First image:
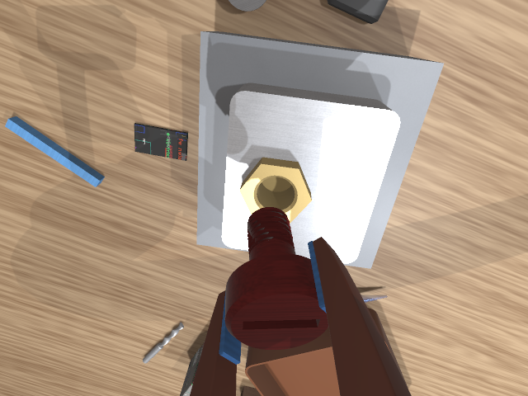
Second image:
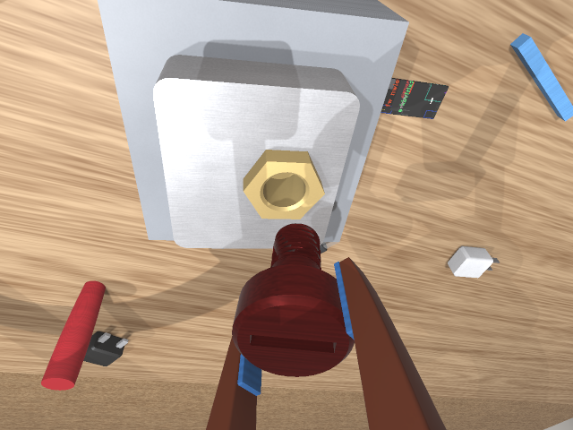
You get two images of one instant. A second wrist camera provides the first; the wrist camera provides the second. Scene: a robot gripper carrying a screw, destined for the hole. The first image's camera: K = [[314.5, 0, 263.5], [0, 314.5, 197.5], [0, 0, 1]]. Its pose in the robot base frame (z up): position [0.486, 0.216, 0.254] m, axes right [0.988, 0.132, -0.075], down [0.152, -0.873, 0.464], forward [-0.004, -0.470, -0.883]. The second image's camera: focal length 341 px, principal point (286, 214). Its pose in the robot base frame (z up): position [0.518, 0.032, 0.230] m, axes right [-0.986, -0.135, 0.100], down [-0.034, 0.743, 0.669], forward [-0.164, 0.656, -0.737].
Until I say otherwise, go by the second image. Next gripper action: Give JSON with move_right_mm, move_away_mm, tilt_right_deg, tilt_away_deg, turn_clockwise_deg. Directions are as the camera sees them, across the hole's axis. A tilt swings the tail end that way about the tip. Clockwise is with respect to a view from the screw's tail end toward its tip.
{"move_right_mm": -2.0, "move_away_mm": -2.3, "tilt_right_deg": 7, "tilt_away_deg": 11, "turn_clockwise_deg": 0}
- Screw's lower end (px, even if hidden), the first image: (267, 222)
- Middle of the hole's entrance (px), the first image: (275, 195)
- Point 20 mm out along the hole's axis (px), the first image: (273, 213)
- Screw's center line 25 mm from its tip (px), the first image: (273, 263)
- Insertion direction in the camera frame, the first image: [0.07, -0.46, 0.88]
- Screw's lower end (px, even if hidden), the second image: (297, 240)
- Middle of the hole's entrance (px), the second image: (284, 192)
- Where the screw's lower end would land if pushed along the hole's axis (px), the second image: (289, 195)
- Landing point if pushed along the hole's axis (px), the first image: (271, 192)

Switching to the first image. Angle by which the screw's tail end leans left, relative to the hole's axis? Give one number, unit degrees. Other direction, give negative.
-9

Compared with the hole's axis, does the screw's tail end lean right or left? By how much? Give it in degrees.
9 degrees right
